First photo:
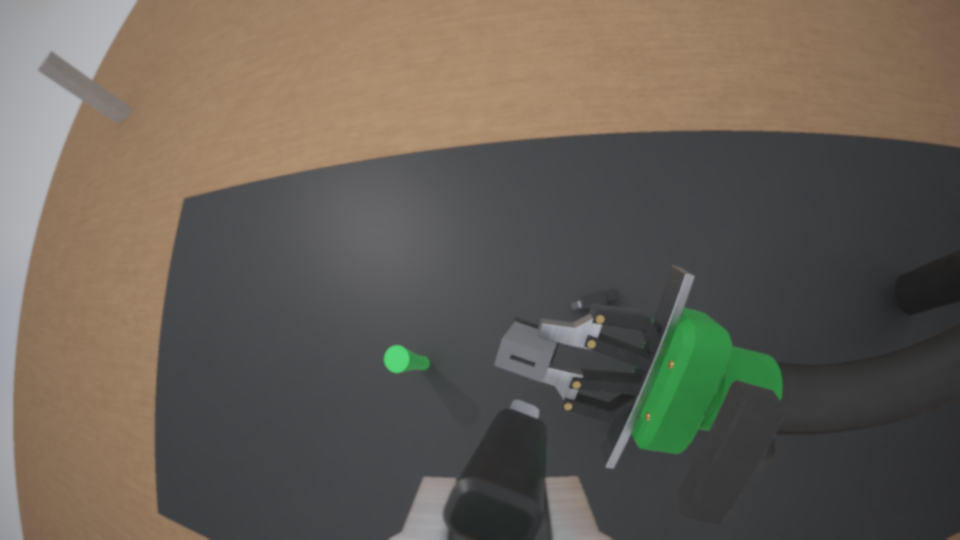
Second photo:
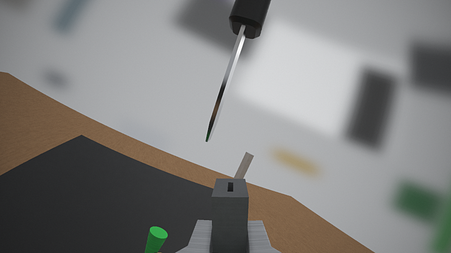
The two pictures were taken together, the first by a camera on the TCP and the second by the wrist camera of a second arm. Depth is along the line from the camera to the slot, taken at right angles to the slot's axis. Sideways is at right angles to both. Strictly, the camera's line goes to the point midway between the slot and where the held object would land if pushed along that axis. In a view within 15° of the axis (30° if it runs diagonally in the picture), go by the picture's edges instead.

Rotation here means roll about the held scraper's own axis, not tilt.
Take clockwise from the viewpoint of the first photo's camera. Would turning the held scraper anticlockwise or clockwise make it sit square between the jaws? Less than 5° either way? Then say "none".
anticlockwise
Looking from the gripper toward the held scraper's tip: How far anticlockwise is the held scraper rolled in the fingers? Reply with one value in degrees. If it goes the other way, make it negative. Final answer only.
-22
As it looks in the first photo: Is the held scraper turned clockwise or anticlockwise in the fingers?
clockwise
